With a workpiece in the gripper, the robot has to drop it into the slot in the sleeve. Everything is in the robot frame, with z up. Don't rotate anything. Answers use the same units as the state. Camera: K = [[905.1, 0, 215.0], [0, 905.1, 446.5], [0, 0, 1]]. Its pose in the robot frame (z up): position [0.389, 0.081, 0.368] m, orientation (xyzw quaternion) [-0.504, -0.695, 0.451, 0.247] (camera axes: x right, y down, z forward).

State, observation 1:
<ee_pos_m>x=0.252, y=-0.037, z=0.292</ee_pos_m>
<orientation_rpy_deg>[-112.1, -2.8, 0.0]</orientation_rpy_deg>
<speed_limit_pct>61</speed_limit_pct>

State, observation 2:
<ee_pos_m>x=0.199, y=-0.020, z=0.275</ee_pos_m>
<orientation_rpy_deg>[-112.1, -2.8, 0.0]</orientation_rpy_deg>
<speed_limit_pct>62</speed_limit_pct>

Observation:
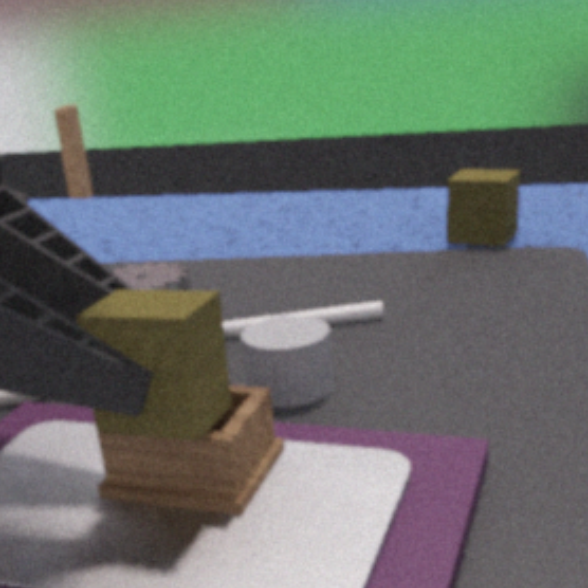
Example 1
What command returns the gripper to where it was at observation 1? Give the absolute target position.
x=0.252, y=-0.037, z=0.292
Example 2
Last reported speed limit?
62%
